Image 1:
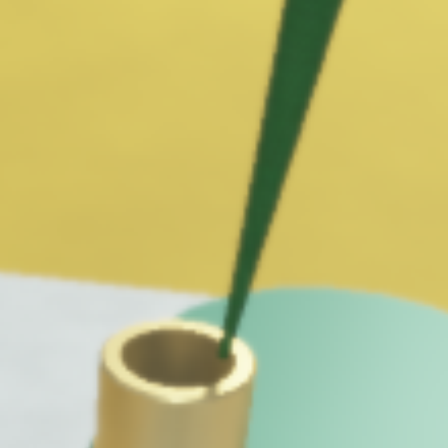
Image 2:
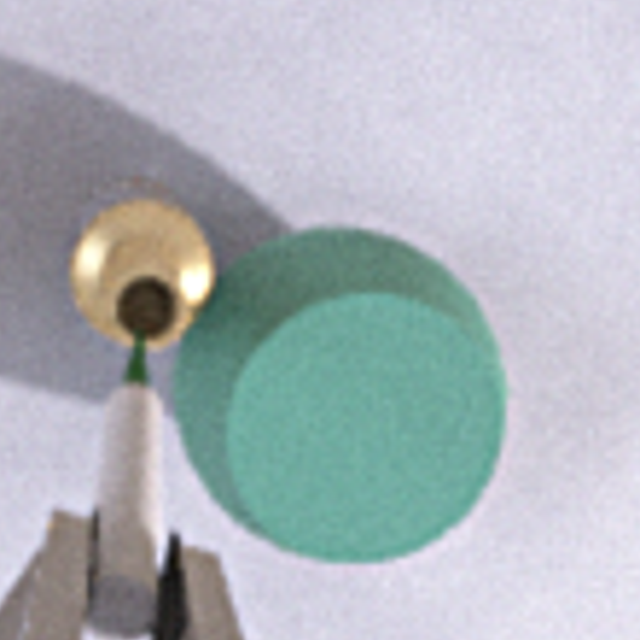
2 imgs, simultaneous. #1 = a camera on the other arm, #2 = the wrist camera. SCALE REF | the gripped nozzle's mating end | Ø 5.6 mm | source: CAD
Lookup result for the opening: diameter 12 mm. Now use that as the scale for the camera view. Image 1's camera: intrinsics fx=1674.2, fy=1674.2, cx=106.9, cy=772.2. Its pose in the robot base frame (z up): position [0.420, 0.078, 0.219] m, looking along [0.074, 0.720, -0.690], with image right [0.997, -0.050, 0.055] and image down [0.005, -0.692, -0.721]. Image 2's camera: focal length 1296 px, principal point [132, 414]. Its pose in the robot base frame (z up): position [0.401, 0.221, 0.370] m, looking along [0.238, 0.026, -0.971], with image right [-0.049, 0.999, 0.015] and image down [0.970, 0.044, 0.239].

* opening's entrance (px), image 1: [178, 357]
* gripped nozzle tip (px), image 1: [223, 356]
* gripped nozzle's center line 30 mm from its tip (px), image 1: [297, 63]
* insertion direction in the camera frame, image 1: [-0.05, 0.72, 0.69]
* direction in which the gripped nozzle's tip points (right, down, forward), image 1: [-0.17, 0.69, 0.70]
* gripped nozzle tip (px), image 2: [139, 332]
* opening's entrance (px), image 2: [147, 308]
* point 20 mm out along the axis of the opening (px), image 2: [150, 327]
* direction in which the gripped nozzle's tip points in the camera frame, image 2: [0.03, -0.35, 0.94]
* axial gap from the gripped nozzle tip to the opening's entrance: 0.9 mm
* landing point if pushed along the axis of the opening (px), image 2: [139, 331]
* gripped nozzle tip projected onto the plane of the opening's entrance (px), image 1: [222, 364]
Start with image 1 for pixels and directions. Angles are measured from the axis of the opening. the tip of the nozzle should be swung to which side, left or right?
right
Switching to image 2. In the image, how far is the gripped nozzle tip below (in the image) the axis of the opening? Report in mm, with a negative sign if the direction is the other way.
4.3
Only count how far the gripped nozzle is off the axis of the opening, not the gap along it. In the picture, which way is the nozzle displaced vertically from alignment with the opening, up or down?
Down
